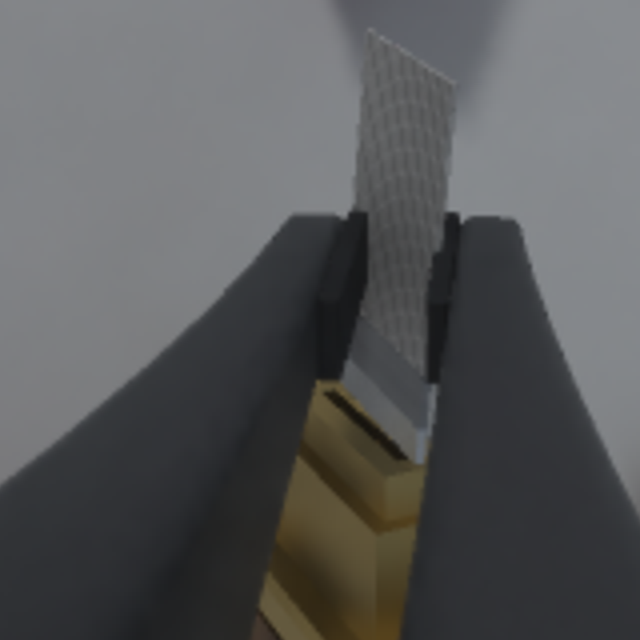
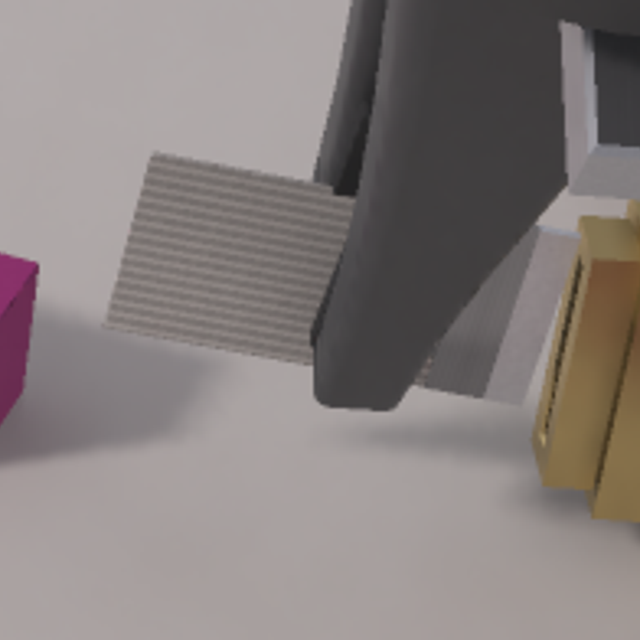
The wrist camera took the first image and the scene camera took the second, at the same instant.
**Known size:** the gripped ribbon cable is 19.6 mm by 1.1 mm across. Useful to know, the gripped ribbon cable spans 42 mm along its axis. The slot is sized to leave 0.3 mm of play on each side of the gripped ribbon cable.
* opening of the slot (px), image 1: [365, 421]
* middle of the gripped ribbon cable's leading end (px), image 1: [379, 419]
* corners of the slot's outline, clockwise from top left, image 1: [321, 390], [335, 387], [413, 456], [398, 459]
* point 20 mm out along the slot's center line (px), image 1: [364, 251]
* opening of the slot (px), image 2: [560, 352]
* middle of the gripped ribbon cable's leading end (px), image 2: [550, 320]
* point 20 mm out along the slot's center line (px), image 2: [357, 337]
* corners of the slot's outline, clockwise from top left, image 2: [578, 258], [581, 268], [543, 443], [540, 432]
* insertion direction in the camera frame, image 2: [0.99, 0.08, 0.12]
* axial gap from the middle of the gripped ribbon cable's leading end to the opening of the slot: 1.7 mm
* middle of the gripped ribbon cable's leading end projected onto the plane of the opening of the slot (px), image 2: [567, 321]
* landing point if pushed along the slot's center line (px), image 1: [379, 433]
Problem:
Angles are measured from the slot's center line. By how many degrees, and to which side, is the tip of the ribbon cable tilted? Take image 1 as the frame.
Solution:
4° to the left
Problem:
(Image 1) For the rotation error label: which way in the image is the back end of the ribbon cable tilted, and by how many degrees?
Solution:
Right, 4°
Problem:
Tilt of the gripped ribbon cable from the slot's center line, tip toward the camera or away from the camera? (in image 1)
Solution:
away
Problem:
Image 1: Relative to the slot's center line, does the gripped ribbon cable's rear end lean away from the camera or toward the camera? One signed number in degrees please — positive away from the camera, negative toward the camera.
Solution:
-5
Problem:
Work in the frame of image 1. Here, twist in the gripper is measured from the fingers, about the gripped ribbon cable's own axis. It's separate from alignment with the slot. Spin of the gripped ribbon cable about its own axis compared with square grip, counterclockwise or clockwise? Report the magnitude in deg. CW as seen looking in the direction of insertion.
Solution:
counterclockwise, 31°
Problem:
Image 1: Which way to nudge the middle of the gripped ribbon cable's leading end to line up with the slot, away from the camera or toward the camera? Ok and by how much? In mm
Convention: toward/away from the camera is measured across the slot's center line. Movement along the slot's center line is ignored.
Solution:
away, 3.1 mm
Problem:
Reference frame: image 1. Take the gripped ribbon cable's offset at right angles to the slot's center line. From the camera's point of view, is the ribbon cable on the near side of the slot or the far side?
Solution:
The near side.
